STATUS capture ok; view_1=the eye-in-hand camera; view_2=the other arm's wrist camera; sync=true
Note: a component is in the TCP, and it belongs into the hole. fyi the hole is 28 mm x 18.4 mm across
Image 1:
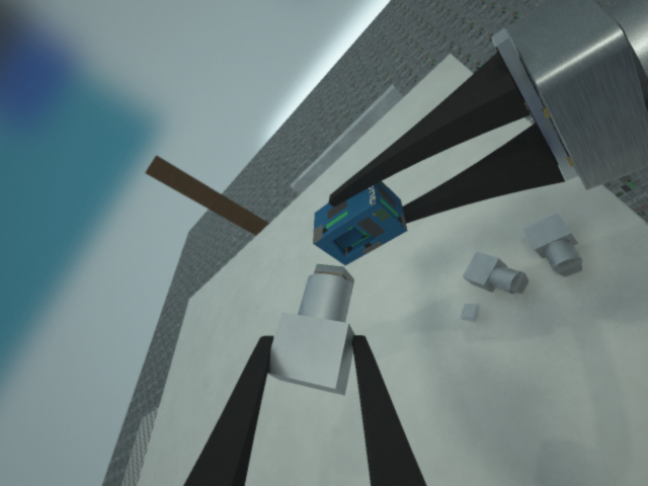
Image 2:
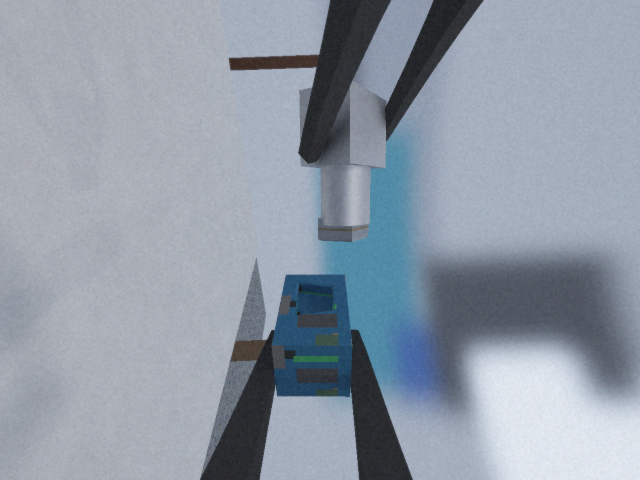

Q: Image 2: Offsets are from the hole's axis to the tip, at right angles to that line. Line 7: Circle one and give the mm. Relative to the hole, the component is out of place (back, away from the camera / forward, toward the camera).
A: Back, away from the camera, 3.4 mm

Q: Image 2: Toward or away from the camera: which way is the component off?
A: Away from the camera

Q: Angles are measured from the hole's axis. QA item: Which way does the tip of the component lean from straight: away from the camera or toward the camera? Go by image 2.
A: The tip leans 18° toward the camera.

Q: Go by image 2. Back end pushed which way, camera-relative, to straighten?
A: Toward the camera.

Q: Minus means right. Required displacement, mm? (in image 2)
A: 15.3 mm

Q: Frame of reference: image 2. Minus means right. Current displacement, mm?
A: -15.3 mm
